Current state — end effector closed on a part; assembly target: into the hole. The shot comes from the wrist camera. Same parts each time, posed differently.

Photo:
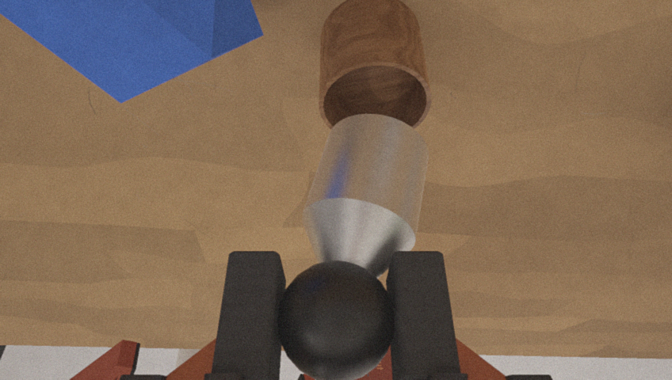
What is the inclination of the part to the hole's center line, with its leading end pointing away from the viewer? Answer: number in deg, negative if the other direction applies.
2

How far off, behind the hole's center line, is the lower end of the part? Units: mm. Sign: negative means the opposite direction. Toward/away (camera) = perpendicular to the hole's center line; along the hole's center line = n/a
4.4

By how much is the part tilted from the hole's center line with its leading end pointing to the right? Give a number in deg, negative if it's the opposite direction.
13

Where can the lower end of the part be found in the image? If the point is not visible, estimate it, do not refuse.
(377, 149)

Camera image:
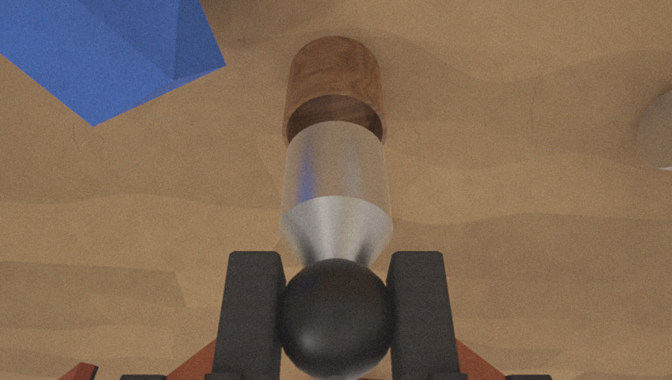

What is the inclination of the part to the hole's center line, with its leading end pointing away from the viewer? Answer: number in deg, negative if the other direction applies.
0

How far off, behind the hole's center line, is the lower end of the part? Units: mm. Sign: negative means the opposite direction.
-0.1

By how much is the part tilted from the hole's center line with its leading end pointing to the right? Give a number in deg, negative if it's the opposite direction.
0

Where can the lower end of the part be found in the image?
(335, 158)

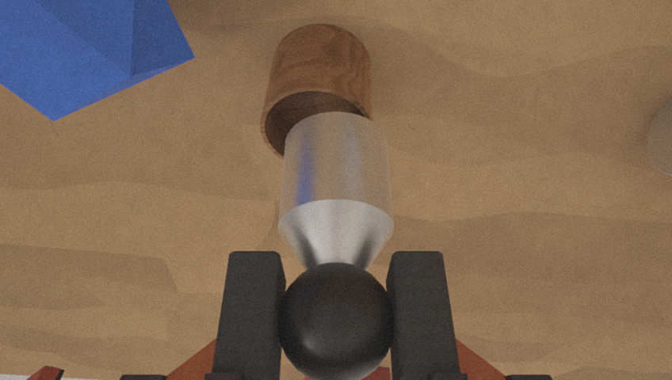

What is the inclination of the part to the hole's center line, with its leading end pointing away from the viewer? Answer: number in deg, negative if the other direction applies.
-5

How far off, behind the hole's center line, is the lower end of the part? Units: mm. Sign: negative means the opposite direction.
0.8

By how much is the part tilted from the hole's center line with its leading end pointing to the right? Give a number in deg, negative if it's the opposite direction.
-2

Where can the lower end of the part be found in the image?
(336, 146)

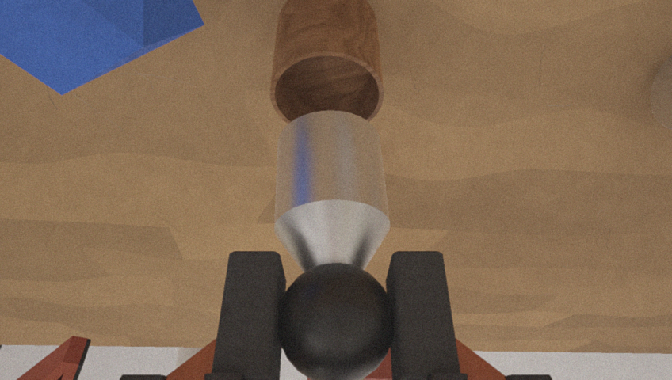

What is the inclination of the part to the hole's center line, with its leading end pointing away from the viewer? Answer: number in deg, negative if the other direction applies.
-1

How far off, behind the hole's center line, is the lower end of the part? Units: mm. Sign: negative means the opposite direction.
5.8

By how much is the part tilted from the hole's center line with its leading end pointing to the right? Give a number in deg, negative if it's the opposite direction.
-2

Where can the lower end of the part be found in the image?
(328, 144)

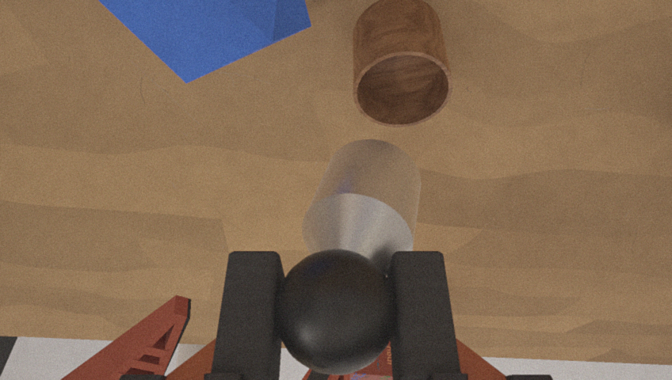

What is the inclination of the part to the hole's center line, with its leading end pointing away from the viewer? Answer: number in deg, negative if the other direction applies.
19

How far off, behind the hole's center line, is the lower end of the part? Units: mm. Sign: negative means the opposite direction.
5.9

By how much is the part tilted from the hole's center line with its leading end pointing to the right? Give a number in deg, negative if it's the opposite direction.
9

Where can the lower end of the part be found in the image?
(373, 180)

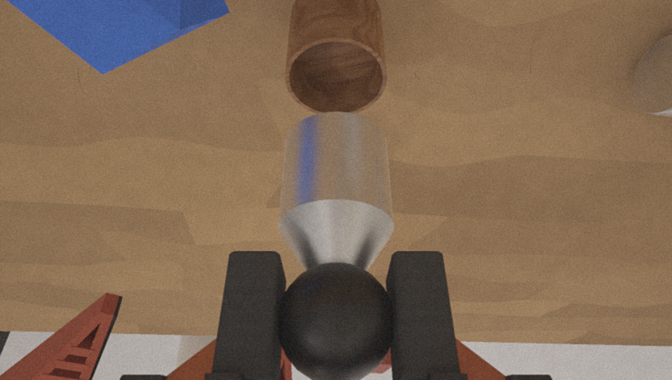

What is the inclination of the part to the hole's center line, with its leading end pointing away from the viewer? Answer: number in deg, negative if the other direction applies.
0

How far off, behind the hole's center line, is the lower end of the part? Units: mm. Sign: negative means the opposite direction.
0.0

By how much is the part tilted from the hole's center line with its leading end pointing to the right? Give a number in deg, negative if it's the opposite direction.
0

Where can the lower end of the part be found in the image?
(336, 146)

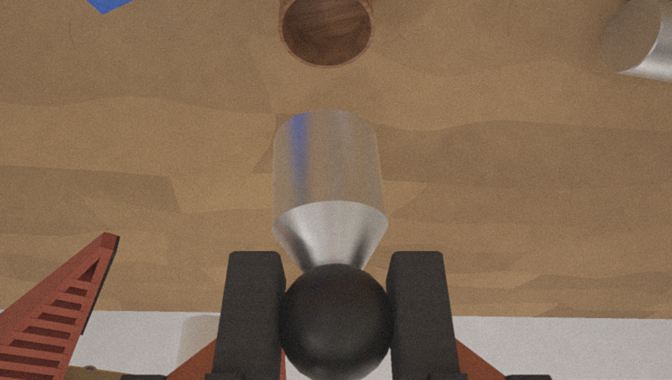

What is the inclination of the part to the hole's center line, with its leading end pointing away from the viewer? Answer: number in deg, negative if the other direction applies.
-2

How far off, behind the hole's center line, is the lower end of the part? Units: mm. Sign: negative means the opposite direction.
1.8

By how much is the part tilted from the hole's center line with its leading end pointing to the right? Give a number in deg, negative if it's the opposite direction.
-2

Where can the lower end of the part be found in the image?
(325, 142)

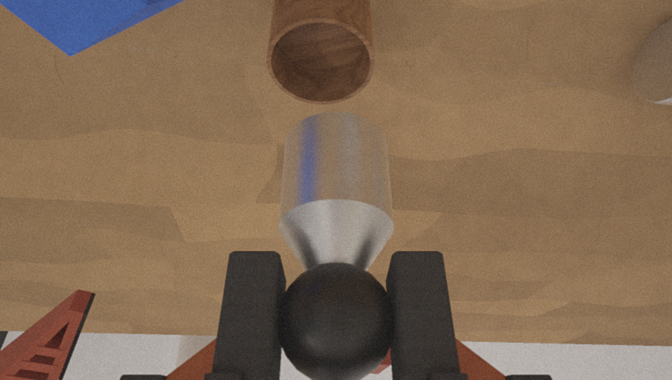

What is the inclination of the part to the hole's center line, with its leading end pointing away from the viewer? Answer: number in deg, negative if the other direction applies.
0

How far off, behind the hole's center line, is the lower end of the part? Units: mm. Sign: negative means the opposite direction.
7.1

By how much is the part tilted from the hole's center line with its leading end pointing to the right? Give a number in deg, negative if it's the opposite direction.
0

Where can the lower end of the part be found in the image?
(336, 146)
